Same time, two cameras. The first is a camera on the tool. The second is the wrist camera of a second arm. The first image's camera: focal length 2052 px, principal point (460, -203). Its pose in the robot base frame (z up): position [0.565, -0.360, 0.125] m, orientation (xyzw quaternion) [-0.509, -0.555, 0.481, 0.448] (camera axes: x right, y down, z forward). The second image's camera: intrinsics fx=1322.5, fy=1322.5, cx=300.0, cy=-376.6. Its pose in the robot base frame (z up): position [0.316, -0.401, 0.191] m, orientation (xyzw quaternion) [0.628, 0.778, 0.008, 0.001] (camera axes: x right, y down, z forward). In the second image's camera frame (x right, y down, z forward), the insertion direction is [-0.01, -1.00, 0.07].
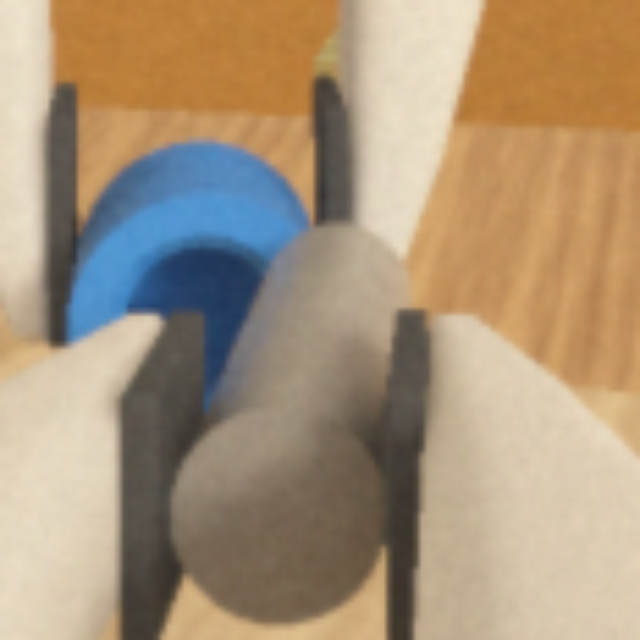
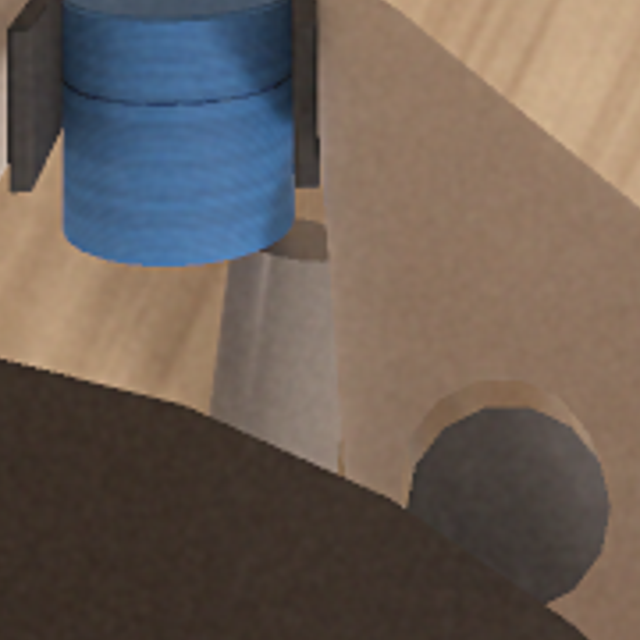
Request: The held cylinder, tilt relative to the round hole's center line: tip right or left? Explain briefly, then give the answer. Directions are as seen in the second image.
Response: Tip at (297, 238)
10 mm back along its center line: (285, 338)
If it were straight, that would be at (298, 336)
The difference has a component of 13.9 px left
At about 9.55 px/mm, that's 13.9 / 9.55 = 1.5 mm
Its tail end leans asin(1.5 / 10) = 9° that way, so its tip points right
Final answer: Right
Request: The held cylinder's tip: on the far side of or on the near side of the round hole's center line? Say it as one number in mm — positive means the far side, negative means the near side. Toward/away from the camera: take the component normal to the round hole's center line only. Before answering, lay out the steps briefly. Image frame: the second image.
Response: The second image: tip at (297, 238), round hole at (179, 218)
The first image: tip at (337, 297), round hole at (201, 325)
Let g be the gap along the axis, d the offset away from the second image's camera, and s the offset to the right in the second image
s ≈ 12.6 mm
In the second image it looks 2.4 mm out along the axis: 0.94 g - 0.34 d + 0.01 s = 2.4
In the first image it looks -1.4 mm out along the axis: 0.3 g + 0.95 d + 0.09 s = -1.4
Solving: g = 1.3 mm, d = -3.1 mm
Final answer: -3.1
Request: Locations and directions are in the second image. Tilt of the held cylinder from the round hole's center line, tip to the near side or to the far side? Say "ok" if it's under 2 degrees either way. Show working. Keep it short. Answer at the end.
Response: Tip at (297, 238)
10 mm back along its center line: (285, 338)
If it were straight, that would be at (298, 336)
The difference has a component of 3.0 px to the near side
At about 4.49 px/mm, that's 3.0 / 4.49 = 0.7 mm
Its tail end leans asin(0.7 / 10) = 4° that way, so its tip points to the far side
Final answer: Far side
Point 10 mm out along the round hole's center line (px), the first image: (203, 360)
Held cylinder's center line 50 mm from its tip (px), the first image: (294, 458)
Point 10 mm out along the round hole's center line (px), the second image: (179, 315)
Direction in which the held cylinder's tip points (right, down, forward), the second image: [0.13, -0.98, 0.14]
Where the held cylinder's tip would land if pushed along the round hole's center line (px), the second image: (297, 225)
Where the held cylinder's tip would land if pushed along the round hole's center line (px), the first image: (336, 293)
